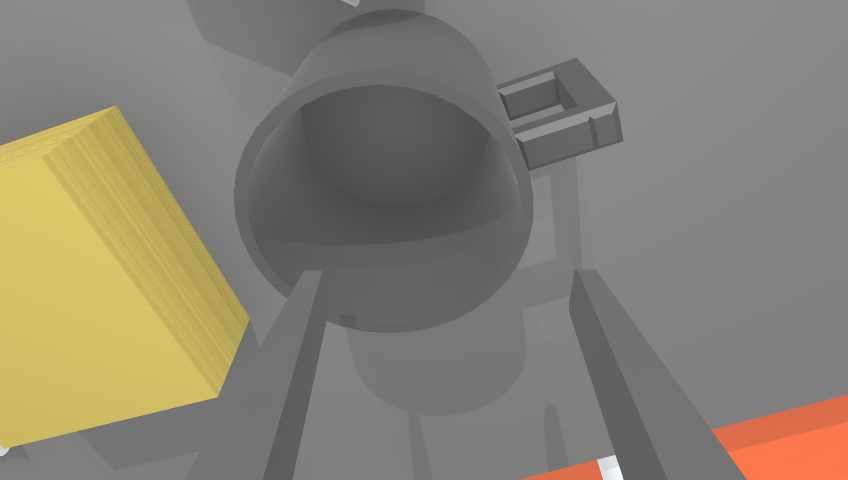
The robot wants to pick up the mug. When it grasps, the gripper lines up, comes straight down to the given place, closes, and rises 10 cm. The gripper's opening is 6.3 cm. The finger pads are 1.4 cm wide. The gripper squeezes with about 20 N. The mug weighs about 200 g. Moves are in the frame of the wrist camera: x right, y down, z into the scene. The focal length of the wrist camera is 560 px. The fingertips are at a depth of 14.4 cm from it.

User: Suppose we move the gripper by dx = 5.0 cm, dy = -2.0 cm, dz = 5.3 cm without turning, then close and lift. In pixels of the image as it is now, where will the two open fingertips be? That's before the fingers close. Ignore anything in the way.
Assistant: (494, 217) and (673, 216)

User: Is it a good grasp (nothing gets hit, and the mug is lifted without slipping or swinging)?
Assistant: No
